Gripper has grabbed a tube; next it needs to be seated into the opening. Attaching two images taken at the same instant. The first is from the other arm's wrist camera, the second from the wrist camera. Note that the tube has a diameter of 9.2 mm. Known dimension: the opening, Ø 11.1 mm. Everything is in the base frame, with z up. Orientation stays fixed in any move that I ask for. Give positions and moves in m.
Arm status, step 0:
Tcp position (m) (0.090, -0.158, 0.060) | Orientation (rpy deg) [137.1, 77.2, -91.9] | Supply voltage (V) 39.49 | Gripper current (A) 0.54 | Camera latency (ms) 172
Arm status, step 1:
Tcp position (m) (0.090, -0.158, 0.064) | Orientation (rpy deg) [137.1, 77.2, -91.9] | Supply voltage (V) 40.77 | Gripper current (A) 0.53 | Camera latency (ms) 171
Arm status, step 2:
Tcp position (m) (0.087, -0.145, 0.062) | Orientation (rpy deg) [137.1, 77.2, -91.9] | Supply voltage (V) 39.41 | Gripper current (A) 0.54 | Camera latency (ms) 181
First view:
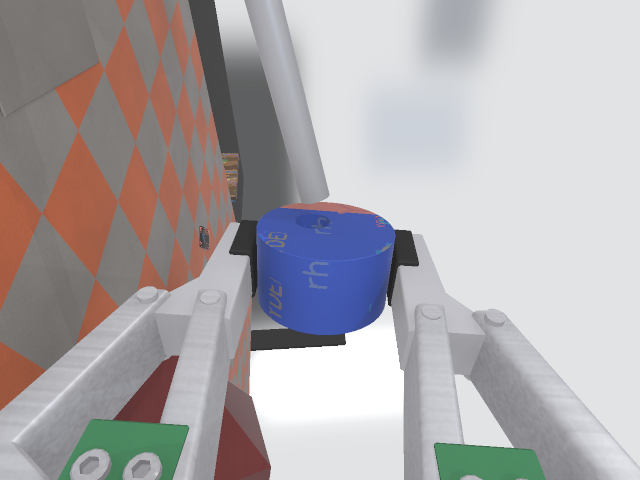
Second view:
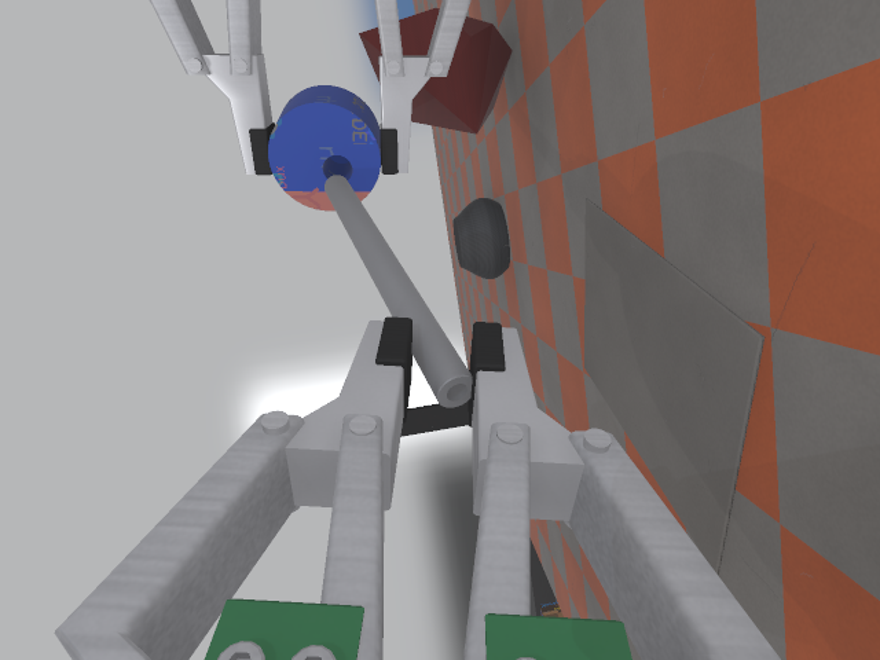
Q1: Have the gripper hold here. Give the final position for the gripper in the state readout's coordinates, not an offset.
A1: (0.087, -0.145, 0.062)
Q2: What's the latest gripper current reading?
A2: 0.54 A
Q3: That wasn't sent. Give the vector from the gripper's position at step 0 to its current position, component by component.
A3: (-0.003, 0.013, 0.002)
